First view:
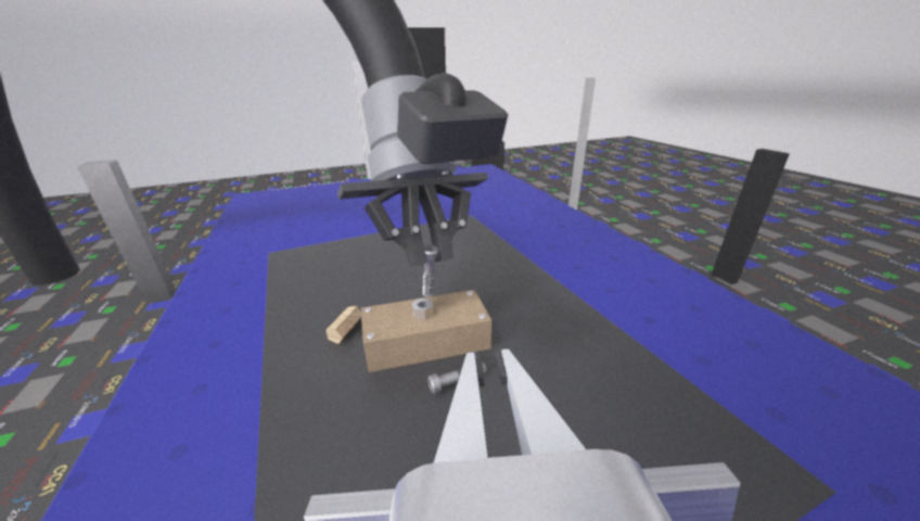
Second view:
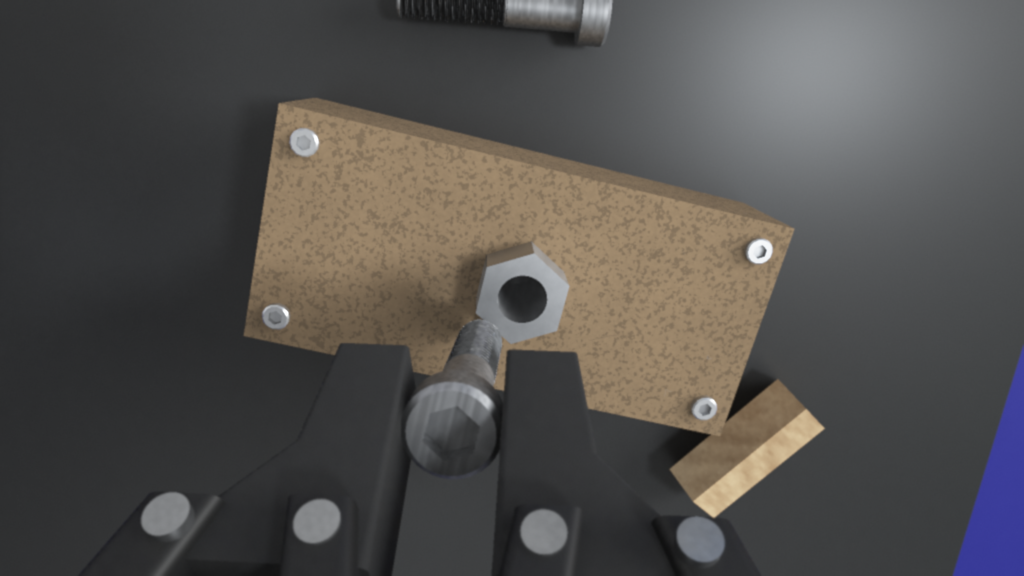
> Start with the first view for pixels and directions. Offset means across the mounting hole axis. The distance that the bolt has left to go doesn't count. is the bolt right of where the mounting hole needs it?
yes

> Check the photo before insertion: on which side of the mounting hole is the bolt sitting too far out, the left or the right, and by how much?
The right, 4.6 mm

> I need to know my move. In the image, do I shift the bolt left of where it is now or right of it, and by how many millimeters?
Left of it, 4.6 mm

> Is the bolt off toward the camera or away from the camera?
away from the camera

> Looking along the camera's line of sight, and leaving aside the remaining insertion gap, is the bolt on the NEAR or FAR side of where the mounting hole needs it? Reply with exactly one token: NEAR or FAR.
FAR

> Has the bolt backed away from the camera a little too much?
Yes

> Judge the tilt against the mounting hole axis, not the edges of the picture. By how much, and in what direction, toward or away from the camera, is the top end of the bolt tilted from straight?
3° toward the camera

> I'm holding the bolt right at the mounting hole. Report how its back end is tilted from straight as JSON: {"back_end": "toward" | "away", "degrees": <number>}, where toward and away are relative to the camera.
{"back_end": "toward", "degrees": 3}

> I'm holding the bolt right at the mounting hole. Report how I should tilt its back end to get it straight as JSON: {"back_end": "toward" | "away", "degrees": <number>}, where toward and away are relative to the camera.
{"back_end": "away", "degrees": 3}

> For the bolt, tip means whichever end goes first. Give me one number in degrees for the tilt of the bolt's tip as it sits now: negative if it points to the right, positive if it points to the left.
+6°

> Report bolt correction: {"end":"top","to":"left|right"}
{"end":"top","to":"left"}
